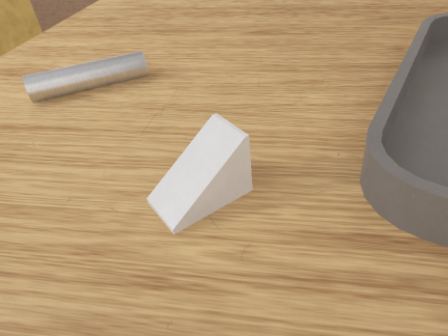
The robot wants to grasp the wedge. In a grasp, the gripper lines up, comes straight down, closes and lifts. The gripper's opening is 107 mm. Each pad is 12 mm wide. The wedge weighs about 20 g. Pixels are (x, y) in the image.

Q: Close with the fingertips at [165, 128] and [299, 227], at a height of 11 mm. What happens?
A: It's held firmly, and lifts cleanly.
